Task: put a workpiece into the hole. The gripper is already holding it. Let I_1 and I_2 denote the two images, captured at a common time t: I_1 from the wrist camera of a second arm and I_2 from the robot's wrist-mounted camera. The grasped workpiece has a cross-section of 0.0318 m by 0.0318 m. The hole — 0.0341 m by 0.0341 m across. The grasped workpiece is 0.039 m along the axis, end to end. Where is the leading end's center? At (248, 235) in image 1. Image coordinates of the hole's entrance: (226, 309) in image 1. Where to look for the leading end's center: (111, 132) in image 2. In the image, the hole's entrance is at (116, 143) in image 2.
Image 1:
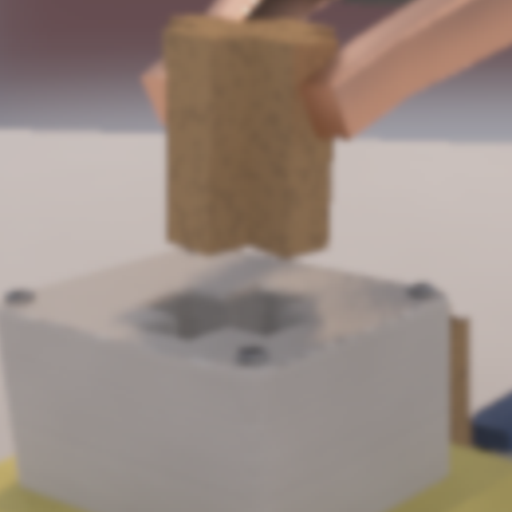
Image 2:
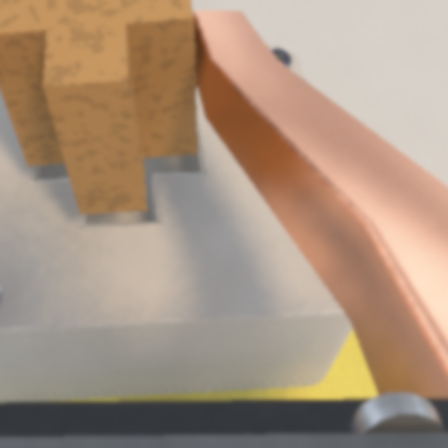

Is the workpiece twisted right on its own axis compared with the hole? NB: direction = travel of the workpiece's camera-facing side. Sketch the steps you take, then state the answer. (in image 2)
Across its leading end, its midline runs from (29, 138) to (195, 126)
Matched to the hole, that would run from (29, 140) to (194, 124)
So it's rolled about 2° left
Answer: No
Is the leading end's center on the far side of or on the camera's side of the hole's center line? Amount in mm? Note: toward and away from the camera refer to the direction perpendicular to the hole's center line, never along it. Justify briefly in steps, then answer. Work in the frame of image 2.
Image 2: leading end at (111, 132), hole at (116, 143)
Image 1: leading end at (248, 235), hole at (226, 309)
Let g be the gap along the axis, d the offset away from image 2's camera, and s the offset to the right in image 2
s ≈ -0.9 mm
In image 2 it looks 2.0 mm out along the axis: 0.54 g + 0.84 d = 2.0
In image 1 it looks 14.1 mm out along the axis: 0.96 g - 0.19 d + 0.21 s = 14.1
Solving: g = 13.6 mm, d = -6.4 mm
Answer: 6.4 mm to the camera's side
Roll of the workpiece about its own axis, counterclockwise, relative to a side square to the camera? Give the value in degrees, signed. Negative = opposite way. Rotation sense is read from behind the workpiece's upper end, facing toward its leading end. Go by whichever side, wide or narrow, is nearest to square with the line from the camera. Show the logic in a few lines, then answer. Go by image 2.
Across its leading end, its midline runs from (29, 138) to (195, 126)
Square to the camera, that would run from (29, 148) to (192, 115)
So it's rolled about 8° clockwise
Answer: -8
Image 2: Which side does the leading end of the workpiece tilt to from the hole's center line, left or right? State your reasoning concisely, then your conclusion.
Leading end at (111, 132)
30 mm back along its center line: (92, 32)
If it were straight, that would be at (109, 27)
The difference has a component of 16.9 px left
At about 6.15 px/mm, that's 16.9 / 6.15 = 2.7 mm
Its upper end leans asin(2.7 / 30) = 5° that way, so its leading end points right
Answer: Right
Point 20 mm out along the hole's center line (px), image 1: (219, 208)
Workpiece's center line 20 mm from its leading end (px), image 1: (250, 131)
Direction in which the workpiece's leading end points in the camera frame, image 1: [-0.08, 0.90, 0.43]
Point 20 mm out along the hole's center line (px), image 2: (115, 84)
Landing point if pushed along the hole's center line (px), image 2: (112, 170)
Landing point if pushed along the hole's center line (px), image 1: (252, 303)
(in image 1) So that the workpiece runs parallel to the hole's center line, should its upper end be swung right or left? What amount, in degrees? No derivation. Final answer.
5° left
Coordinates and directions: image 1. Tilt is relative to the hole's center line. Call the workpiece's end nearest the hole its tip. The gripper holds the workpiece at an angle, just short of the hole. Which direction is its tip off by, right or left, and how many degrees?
Left, 5 degrees
